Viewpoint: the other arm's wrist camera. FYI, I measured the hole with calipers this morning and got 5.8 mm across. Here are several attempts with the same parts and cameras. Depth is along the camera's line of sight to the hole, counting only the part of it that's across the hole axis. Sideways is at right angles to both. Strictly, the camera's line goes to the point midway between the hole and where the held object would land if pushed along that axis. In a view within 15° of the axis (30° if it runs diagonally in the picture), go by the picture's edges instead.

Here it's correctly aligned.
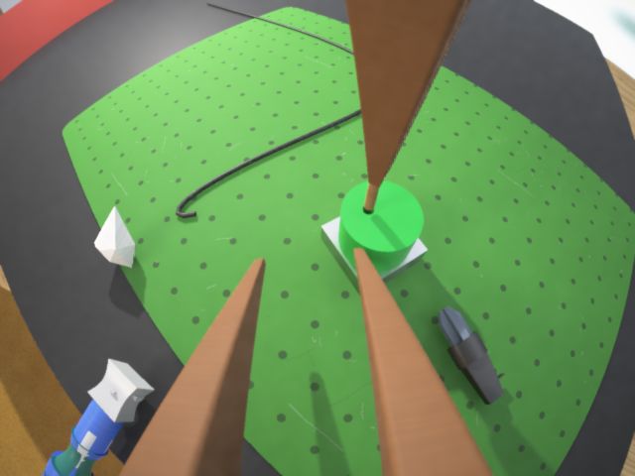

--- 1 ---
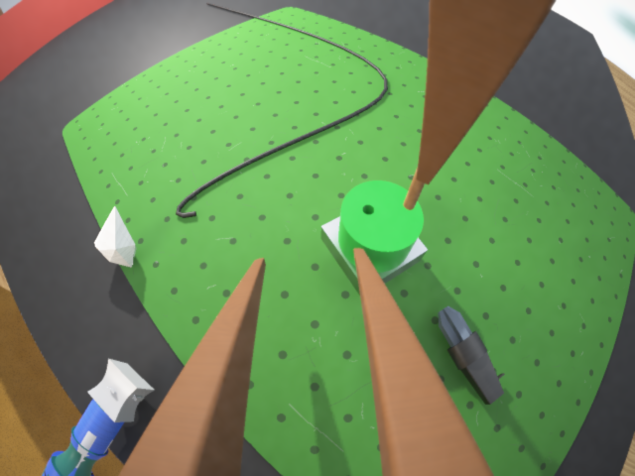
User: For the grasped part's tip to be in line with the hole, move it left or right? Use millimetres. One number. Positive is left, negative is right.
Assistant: 16.7
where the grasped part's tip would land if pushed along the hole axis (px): (401, 223)

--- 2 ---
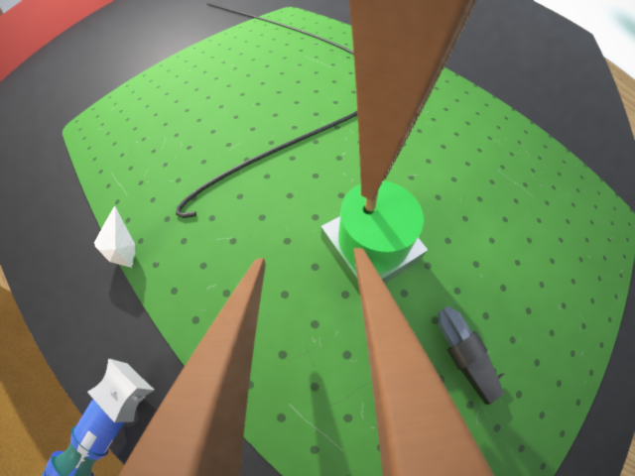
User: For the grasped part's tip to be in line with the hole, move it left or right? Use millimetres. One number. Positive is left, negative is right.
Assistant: 0.6
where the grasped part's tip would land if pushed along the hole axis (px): (370, 208)

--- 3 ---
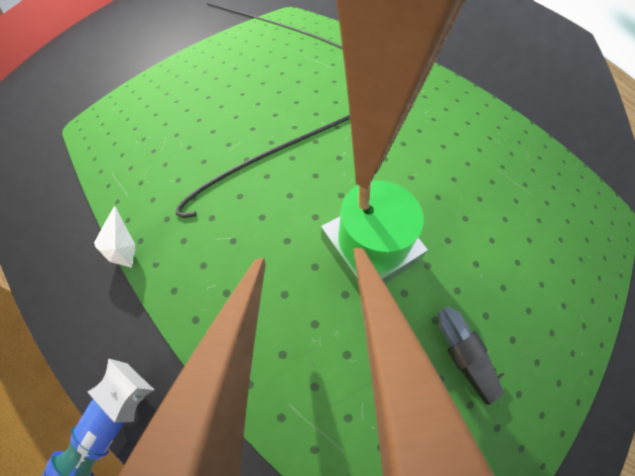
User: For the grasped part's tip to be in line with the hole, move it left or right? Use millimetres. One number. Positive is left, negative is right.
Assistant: -2.5
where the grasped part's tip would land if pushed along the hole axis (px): (363, 208)

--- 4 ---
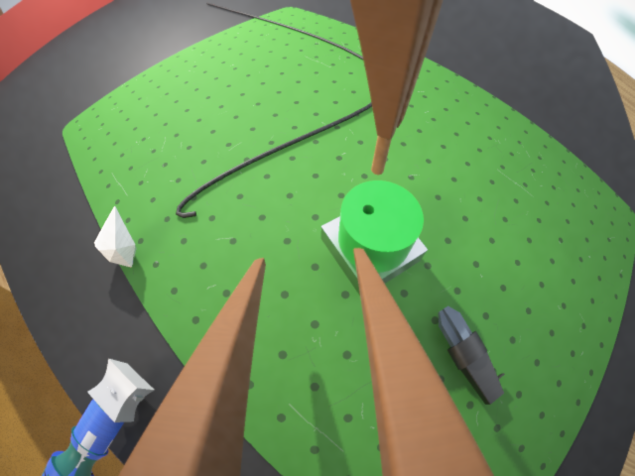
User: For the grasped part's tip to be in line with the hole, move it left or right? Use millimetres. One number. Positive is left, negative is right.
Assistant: -0.1
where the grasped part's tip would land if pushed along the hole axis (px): (368, 209)
